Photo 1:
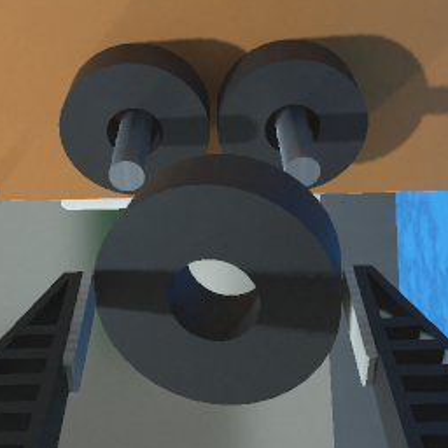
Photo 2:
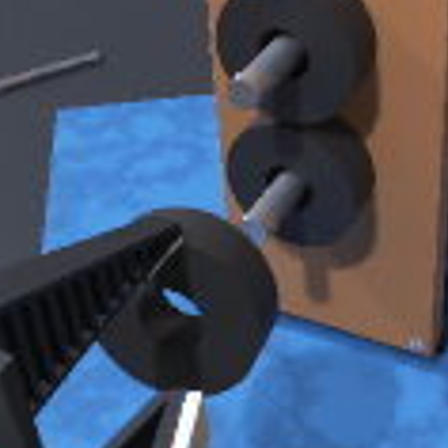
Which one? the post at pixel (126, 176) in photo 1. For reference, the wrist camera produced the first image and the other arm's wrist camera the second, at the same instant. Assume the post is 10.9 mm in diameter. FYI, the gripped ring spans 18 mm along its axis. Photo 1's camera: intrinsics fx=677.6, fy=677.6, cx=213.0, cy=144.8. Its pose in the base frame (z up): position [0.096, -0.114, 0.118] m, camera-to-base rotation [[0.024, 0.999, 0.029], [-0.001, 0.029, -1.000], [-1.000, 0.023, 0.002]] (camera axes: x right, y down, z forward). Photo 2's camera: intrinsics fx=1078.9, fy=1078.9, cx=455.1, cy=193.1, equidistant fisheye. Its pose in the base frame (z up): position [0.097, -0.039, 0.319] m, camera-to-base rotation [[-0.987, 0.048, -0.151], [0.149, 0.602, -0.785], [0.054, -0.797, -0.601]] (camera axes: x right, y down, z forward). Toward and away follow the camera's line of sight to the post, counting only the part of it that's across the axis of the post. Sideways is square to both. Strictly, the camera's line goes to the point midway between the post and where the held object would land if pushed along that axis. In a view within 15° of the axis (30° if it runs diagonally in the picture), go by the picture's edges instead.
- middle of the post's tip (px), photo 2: [242, 95]
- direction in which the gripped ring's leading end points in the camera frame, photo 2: [0.14, -0.43, 0.89]
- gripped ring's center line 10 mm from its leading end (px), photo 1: [220, 281]
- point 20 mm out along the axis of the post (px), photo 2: [208, 129]
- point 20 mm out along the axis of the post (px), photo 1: [119, 215]
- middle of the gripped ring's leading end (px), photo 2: [192, 286]
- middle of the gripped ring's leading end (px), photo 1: [227, 258]

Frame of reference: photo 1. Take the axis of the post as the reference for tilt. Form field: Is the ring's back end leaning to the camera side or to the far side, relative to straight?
The back end leans 10° to the camera side.

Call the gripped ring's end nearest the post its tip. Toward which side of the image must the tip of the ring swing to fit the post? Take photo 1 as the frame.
Left

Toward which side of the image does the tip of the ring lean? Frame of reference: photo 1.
Right

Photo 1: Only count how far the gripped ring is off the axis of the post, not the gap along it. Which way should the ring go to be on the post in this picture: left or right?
left
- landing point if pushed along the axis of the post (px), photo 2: [279, 182]
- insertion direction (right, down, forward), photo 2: [0.34, -0.55, 0.76]
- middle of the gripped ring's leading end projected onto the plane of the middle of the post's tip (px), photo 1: [222, 140]

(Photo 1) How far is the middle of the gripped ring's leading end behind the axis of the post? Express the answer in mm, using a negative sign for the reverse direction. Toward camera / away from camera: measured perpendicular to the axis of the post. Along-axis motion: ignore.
-15.1

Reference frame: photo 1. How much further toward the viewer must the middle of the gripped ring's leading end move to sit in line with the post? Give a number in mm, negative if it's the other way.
-15.1
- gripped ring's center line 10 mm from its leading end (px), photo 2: [180, 305]
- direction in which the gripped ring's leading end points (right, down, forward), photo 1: [0.18, -0.33, 0.93]
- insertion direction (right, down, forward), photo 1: [-0.01, -0.50, 0.86]

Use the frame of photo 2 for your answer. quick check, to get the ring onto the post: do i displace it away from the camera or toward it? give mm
toward the camera, 16.5 mm

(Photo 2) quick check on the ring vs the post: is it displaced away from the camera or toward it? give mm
away from the camera, 16.5 mm

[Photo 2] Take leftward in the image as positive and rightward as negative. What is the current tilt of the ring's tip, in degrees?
3°

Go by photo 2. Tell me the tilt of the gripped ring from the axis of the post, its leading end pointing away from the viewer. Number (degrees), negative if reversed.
15

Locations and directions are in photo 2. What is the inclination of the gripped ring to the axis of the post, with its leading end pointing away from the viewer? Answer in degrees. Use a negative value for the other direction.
15
